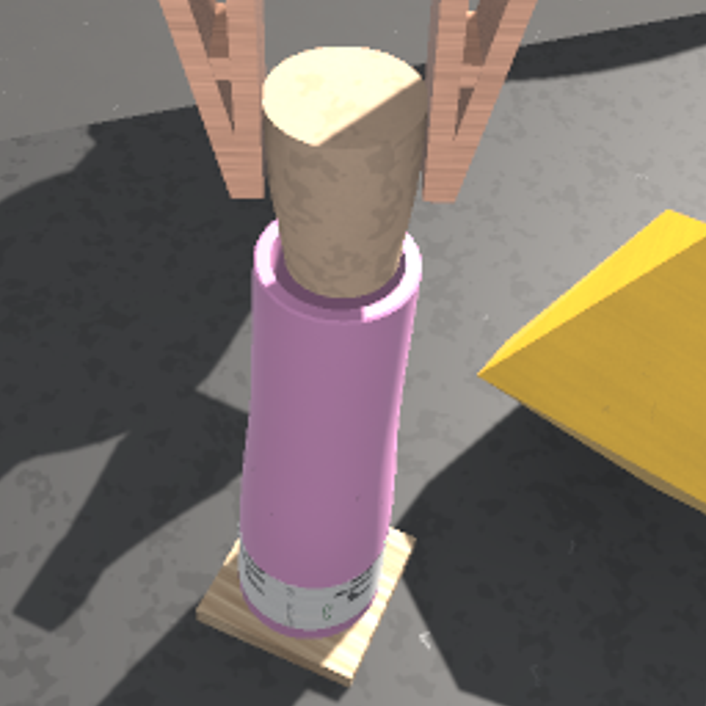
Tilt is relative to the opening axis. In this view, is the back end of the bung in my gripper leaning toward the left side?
Yes
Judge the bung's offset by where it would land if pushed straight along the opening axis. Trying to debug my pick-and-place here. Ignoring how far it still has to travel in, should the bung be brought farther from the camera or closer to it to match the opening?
Farther
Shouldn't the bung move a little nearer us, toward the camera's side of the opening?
No
